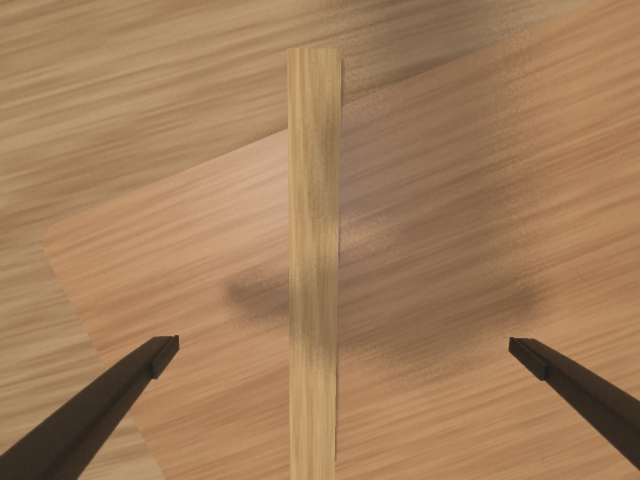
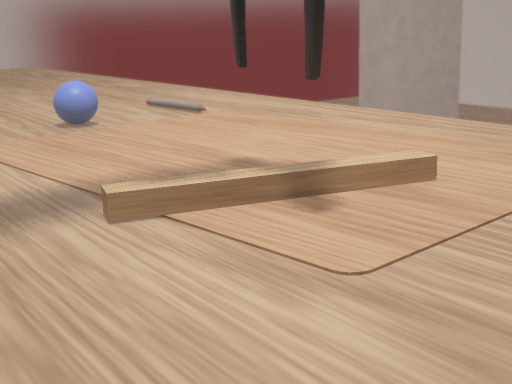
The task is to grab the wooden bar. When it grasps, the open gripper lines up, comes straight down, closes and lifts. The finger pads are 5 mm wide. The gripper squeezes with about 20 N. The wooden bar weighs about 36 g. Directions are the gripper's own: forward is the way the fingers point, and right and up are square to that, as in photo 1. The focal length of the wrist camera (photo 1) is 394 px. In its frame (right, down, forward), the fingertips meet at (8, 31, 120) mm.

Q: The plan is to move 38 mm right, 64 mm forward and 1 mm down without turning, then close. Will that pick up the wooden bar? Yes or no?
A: No
